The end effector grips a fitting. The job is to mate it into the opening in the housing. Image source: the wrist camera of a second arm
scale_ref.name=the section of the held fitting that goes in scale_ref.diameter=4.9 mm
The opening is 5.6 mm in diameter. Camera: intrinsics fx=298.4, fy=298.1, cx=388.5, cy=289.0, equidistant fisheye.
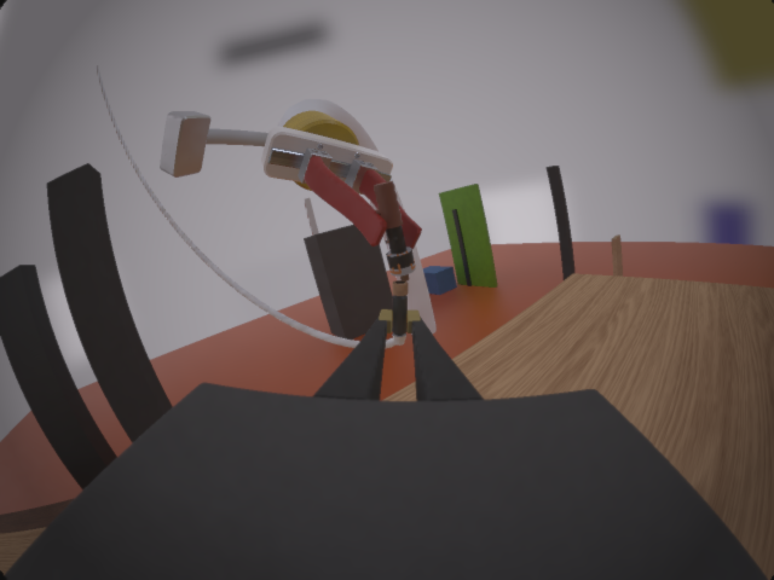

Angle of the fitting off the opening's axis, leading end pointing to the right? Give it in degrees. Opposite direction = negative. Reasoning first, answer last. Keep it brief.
Leading end at [405, 279]
50 mm back along its center line: [385, 193]
If it were straight, that would be at [406, 191]
The difference has a component of 20.2 px to the left
At about 1.88 px/mm, that's 20.2 / 1.88 = 10.7 mm
Its back end leans asin(10.7 / 50) = 12° that way, so its leading end points to the right
=> 12

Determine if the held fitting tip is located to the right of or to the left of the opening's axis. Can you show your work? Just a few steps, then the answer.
Leading end at [405, 279], opening at [400, 282]
Gap along the axis ≈ 0.8 mm
Pushed straight in, it lands at [405, 281]
Its miss has a component of 5.1 px to the right
Scale that way ≈ 1.76 px/mm
Offset = 5.1 / 1.76 = 2.9 mm
=> Right

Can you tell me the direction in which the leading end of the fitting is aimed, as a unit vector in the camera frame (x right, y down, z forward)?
[0.22, 0.89, 0.40]

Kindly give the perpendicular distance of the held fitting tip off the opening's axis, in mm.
3.7
